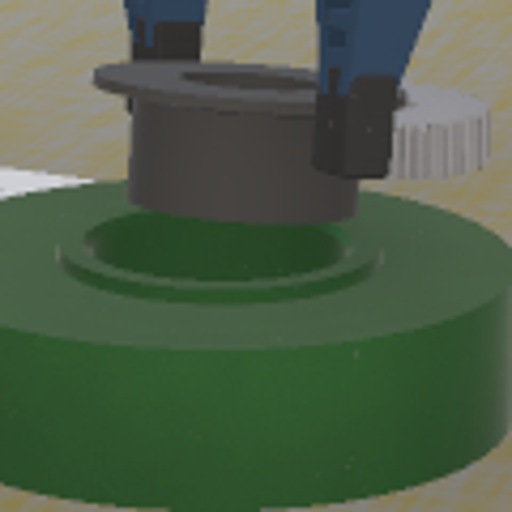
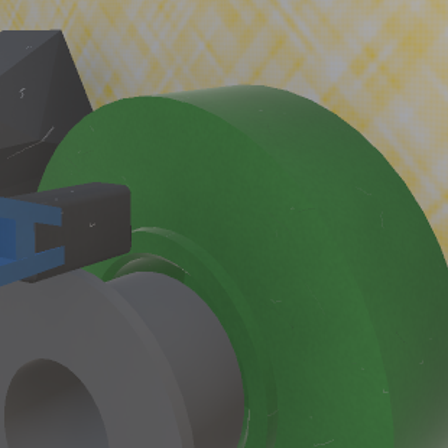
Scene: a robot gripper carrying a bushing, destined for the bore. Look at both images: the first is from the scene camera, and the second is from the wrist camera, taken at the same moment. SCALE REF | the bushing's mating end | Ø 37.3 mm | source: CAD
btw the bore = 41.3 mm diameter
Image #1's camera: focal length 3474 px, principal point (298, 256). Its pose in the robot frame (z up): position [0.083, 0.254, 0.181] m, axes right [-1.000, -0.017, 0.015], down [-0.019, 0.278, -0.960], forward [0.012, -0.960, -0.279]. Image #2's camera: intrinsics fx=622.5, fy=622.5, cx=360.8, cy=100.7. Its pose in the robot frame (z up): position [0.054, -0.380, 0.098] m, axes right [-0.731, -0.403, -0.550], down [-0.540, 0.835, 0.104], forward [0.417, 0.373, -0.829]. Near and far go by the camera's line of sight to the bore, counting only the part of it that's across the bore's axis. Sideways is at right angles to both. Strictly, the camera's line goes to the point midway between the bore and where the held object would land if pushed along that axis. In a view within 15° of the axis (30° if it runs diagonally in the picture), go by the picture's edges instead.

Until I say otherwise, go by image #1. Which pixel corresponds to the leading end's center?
(241, 204)
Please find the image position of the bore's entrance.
(219, 242)
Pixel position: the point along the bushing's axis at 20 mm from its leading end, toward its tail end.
(250, 81)
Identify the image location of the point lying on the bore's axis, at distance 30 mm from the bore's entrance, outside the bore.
(220, 59)
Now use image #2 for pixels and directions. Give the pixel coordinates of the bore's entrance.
(161, 369)
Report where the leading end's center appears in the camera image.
(157, 378)
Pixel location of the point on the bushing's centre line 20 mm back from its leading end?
(54, 438)
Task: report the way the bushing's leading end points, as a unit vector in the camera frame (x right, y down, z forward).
[0.46, -0.03, 0.89]
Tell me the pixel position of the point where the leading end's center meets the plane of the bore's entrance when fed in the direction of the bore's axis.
(180, 365)
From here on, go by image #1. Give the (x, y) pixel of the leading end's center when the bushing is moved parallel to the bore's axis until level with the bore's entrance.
(241, 234)
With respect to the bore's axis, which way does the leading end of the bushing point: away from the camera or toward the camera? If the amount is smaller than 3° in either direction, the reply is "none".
toward
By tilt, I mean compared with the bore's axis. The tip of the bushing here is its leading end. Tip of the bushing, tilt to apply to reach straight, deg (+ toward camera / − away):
-6.8°
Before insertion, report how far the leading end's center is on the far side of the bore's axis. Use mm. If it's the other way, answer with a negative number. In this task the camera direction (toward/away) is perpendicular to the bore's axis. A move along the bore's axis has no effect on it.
4.5
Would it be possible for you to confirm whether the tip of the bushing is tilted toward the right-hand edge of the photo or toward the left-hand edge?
It is tilted toward the left-hand edge.
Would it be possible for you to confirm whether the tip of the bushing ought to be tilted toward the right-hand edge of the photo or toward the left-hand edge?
It ought to be tilted toward the right-hand edge.
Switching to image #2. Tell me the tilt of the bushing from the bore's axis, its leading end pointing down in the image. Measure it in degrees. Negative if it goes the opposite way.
0.1
